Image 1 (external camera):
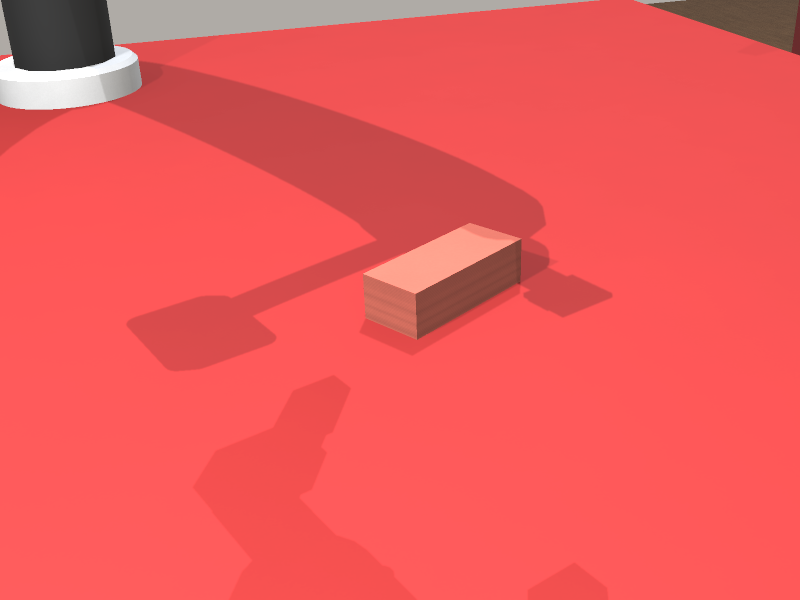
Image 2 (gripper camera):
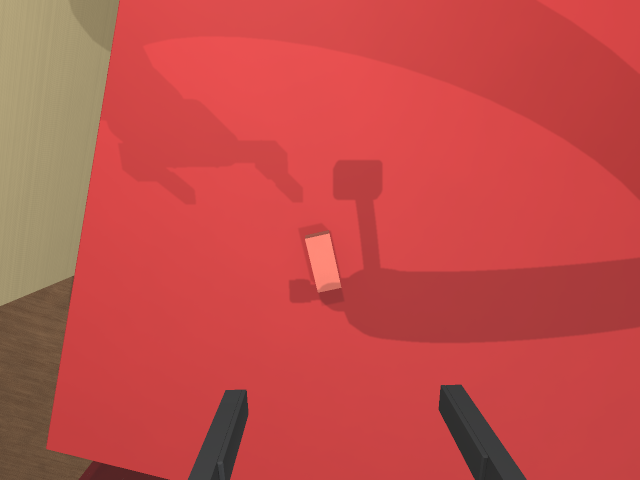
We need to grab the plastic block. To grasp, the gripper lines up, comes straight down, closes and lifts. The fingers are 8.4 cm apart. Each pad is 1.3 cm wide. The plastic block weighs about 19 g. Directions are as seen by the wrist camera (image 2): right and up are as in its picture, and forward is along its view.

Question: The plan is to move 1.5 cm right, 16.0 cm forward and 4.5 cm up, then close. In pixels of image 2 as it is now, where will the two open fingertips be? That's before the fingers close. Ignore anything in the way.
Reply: (303, 265) and (387, 264)

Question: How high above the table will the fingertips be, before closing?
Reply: 0.6 cm

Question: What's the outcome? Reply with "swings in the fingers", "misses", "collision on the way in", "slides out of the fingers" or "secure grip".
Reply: secure grip

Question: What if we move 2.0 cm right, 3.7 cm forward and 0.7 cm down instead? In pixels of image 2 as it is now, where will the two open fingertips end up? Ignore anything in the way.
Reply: (300, 377) and (448, 374)

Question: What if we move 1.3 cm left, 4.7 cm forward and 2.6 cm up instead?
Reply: (245, 314) and (384, 311)

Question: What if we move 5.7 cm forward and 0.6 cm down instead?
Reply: (270, 360) and (401, 357)

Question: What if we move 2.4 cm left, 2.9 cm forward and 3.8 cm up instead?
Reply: (217, 300) and (372, 297)

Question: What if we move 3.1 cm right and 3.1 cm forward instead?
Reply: (319, 369) and (472, 365)

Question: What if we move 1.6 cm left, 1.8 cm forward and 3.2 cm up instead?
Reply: (224, 317) and (392, 314)

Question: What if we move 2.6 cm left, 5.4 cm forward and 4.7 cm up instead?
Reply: (228, 278) and (362, 275)
